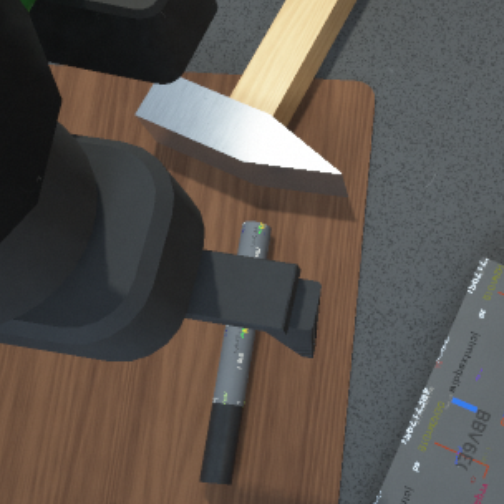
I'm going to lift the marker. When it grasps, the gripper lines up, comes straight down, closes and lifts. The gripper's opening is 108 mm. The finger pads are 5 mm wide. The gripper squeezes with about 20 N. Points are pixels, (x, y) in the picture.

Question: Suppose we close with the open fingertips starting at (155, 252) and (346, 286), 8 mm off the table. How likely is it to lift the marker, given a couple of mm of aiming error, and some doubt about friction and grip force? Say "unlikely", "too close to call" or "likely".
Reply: likely
